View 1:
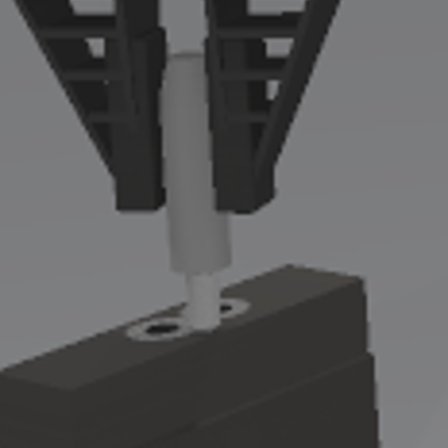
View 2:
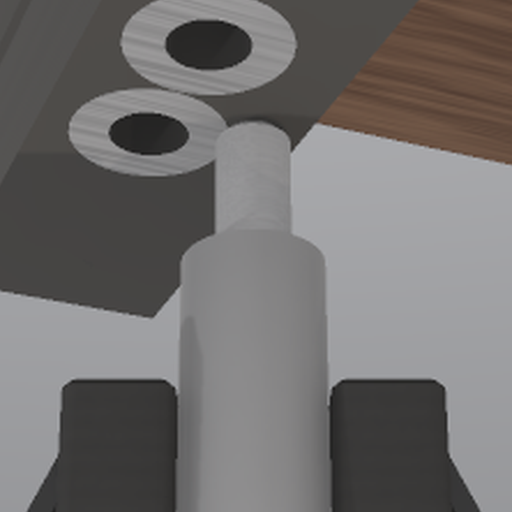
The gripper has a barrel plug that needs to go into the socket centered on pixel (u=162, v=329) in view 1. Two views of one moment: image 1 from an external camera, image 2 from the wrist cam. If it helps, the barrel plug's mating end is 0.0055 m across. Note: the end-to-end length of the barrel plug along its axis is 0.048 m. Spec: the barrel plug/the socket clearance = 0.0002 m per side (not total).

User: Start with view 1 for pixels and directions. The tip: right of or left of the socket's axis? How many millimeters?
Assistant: Right, 7 mm

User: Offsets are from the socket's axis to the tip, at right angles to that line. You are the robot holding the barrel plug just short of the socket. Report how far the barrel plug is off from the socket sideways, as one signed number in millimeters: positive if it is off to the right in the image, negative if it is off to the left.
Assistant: +7 mm

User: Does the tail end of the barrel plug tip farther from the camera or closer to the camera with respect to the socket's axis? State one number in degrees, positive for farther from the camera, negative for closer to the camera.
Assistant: 1

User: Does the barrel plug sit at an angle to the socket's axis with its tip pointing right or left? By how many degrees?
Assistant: 0 deg

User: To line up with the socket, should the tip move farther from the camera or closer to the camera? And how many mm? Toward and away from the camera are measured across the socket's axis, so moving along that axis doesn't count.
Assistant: Farther, 3 mm

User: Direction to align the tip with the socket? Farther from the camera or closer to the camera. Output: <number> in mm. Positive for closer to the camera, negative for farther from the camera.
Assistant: -3
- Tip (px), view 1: x=204, y=328
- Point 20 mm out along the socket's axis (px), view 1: x=153, y=215
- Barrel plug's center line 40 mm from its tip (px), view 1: x=191, y=98
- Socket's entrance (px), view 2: x=148, y=134
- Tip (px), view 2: x=253, y=134
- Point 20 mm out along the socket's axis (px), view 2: x=140, y=381
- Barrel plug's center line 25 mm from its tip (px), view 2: x=253, y=448
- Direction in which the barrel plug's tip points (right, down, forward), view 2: [0.00, -0.90, 0.45]
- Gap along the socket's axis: 0 mm
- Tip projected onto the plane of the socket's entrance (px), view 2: x=253, y=132
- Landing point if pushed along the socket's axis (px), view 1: x=205, y=329

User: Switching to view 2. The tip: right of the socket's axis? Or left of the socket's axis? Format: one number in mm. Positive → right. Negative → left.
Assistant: 8

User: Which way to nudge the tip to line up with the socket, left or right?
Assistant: Left
